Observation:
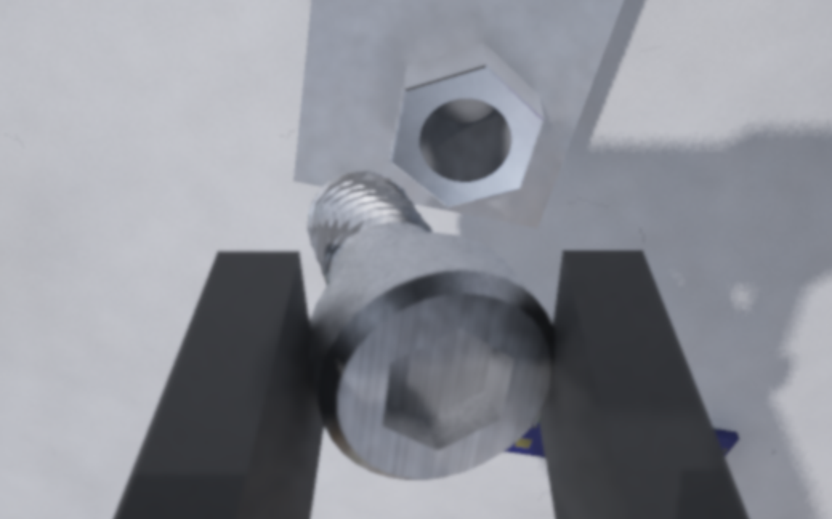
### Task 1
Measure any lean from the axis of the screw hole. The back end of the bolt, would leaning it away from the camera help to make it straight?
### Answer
Yes

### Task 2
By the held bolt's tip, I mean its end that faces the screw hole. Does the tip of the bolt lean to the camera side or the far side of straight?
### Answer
It leans to the far side, by 13°.

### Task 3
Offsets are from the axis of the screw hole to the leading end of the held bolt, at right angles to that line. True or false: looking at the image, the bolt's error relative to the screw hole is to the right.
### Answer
False

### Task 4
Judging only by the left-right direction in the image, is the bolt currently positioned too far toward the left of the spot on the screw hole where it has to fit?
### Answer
Yes

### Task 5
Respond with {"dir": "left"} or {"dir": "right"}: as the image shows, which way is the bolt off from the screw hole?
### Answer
{"dir": "left"}

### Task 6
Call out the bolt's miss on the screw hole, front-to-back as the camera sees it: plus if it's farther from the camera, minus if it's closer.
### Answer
-4.9 mm

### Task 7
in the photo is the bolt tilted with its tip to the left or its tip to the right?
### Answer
left

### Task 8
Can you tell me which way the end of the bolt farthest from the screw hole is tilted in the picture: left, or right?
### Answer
Right

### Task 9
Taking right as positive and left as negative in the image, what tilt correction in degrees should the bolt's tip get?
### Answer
16°
